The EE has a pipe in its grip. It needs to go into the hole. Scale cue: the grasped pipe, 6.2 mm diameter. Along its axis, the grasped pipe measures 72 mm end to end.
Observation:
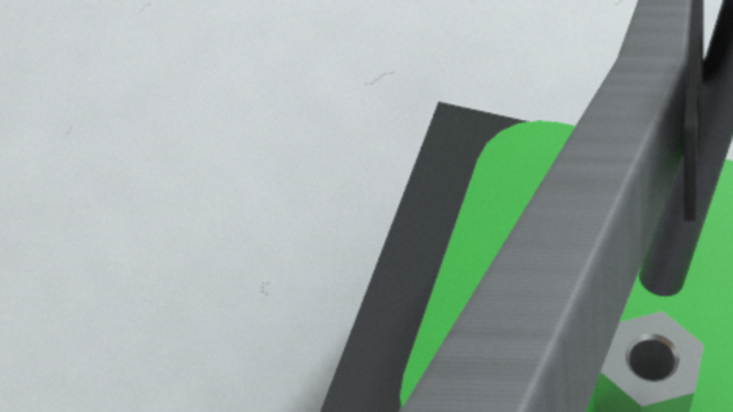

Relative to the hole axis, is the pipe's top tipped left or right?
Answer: right

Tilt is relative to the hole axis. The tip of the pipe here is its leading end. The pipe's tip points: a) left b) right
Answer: a

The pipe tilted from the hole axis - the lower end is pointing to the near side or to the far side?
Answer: near side

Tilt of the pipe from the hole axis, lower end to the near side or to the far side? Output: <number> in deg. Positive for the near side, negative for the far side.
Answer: +8

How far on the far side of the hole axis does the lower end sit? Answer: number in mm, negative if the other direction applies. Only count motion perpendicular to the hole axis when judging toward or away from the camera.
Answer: +0.2
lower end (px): (661, 278)
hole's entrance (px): (652, 357)
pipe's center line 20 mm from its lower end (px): (694, 173)
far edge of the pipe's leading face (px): (664, 261)
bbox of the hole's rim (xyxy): [629, 337, 675, 378]
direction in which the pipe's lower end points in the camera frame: [-0.22, 0.77, 0.60]
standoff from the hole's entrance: 19.4 mm
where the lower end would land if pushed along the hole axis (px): (645, 354)
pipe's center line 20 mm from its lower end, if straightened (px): (680, 188)
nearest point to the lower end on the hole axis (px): (668, 281)
